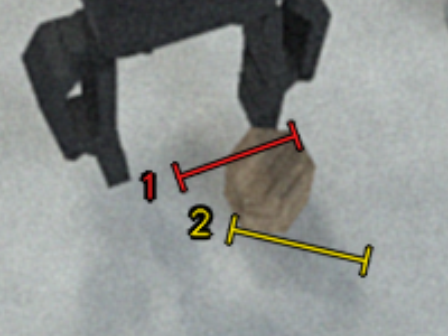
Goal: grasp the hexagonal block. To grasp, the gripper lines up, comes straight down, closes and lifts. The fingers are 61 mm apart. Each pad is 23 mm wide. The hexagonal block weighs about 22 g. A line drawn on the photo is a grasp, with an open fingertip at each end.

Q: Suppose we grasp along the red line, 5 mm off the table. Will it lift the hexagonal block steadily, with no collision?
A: No.
